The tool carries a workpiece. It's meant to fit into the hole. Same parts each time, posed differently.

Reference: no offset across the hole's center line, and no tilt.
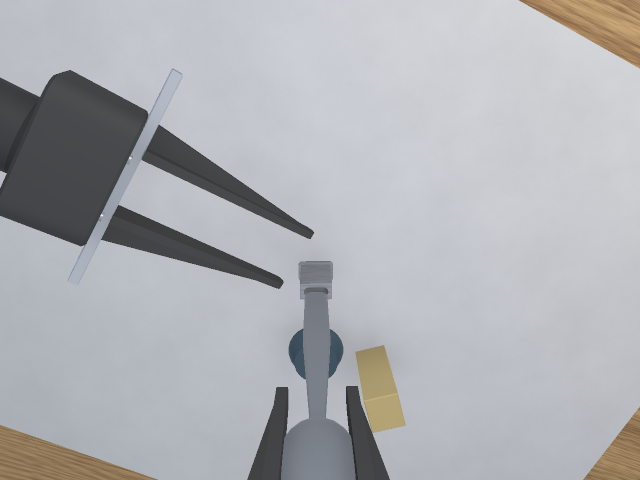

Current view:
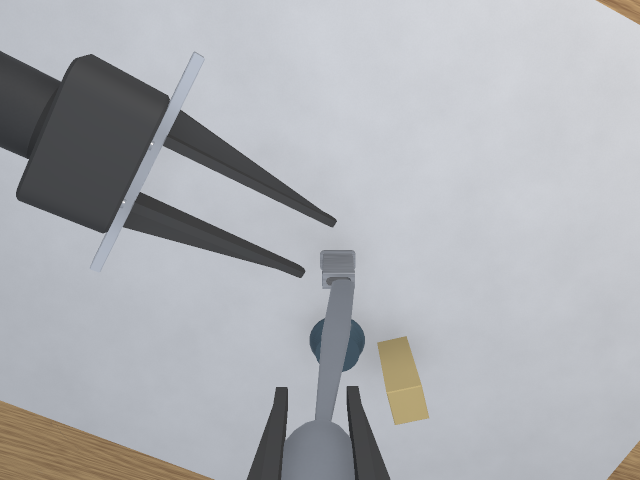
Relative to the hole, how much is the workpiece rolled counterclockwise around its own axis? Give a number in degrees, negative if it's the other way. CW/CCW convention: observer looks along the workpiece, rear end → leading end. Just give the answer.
-1
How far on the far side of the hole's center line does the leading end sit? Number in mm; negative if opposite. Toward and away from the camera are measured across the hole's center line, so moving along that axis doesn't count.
-0.1
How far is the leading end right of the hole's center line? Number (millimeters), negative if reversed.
3.1
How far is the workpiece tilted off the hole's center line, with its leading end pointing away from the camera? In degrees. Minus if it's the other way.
-3
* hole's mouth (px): (338, 281)

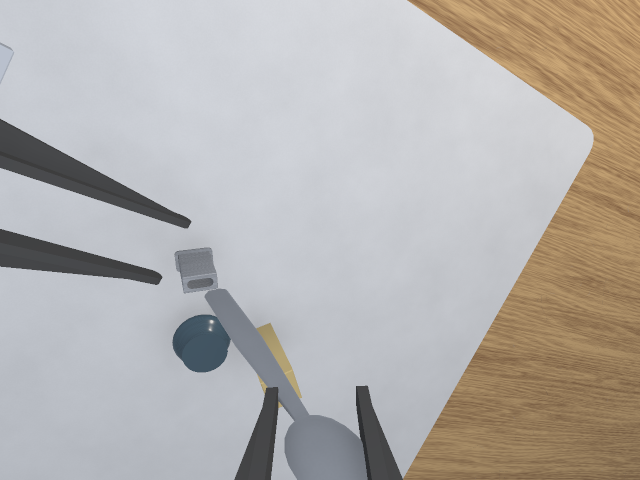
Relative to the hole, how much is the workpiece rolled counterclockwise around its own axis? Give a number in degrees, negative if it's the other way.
0
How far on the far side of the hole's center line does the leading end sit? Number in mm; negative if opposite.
3.8
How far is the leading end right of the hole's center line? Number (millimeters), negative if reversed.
6.4
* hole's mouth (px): (200, 283)

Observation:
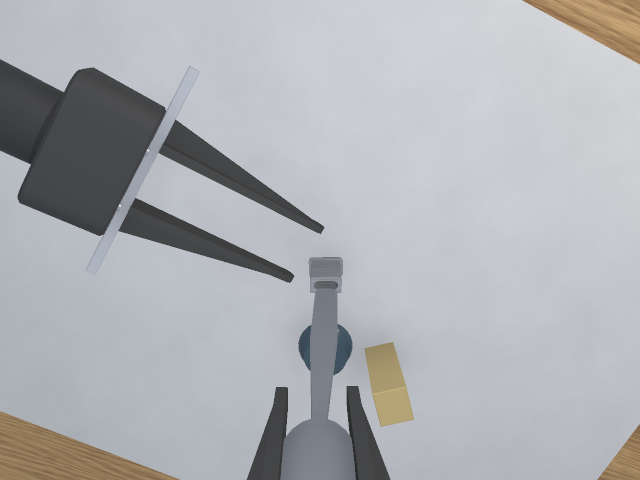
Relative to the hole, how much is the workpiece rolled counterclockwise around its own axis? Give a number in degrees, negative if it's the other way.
0
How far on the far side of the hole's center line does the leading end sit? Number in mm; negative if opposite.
-0.2
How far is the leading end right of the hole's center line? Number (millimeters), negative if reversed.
0.3
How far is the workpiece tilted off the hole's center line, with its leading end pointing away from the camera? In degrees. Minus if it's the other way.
-3
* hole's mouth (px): (325, 285)

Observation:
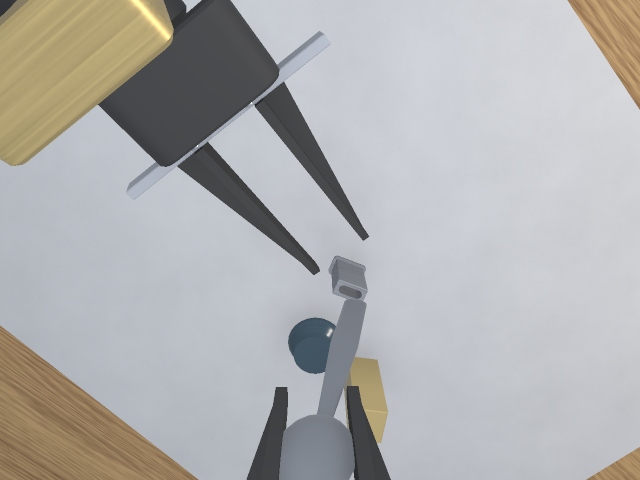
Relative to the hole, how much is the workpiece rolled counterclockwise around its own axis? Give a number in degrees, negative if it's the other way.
18
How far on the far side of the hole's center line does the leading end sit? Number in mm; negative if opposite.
4.1
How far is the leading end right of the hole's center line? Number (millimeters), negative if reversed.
2.7
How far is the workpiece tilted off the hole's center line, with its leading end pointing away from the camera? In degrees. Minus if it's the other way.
6
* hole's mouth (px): (350, 292)

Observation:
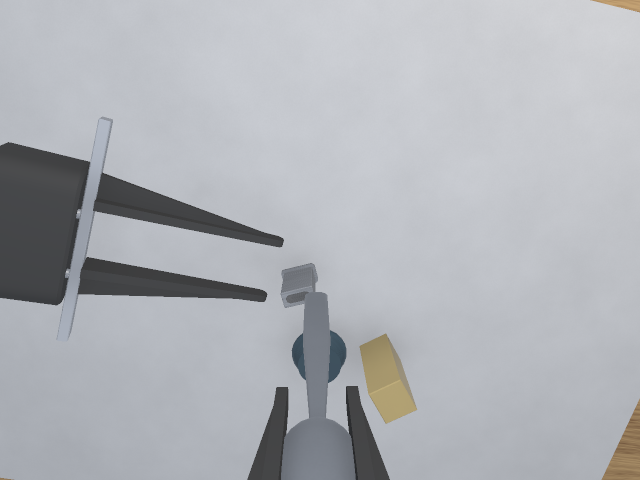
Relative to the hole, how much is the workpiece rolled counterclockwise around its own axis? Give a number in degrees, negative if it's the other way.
-13
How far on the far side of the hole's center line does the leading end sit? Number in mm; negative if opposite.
-3.9
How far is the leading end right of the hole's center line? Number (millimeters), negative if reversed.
11.2
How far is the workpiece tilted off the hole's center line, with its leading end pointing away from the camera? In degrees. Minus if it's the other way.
0
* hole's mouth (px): (298, 297)

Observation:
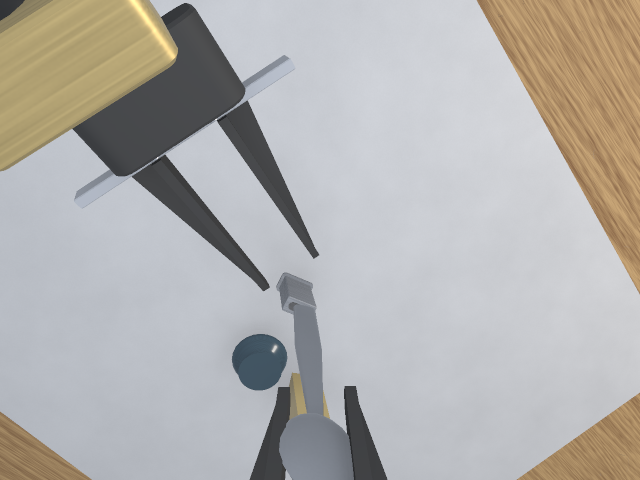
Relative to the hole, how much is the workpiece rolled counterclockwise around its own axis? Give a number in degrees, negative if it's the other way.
12
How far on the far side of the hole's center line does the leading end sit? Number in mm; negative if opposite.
-3.6
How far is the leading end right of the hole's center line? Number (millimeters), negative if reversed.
3.1
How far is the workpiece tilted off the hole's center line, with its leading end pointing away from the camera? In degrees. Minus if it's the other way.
6
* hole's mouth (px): (299, 308)
